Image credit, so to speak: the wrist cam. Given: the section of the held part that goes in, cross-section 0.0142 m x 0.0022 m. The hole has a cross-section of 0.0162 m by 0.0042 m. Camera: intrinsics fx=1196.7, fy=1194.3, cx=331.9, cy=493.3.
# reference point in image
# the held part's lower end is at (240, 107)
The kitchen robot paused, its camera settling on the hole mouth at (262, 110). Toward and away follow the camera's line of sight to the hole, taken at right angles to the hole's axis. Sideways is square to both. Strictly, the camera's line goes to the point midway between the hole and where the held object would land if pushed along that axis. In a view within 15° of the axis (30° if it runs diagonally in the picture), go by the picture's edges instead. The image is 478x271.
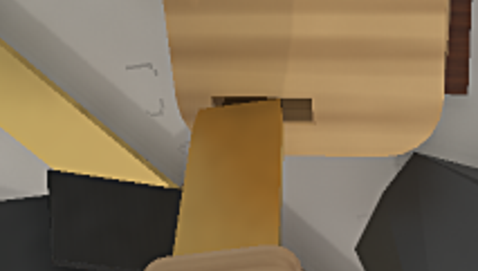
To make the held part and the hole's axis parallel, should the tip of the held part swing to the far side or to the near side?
near side

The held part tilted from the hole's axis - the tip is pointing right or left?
left

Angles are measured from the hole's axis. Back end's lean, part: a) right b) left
a

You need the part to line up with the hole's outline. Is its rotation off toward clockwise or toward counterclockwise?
It's off toward counterclockwise.

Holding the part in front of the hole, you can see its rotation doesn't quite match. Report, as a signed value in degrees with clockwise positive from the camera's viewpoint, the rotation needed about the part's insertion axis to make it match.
+5 degrees
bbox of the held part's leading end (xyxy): [198, 98, 281, 115]
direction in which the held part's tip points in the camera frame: [-0.02, -0.68, 0.74]
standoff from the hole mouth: 0.9 mm
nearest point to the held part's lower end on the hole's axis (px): (262, 113)
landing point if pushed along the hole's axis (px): (241, 104)
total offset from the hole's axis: 3.7 mm
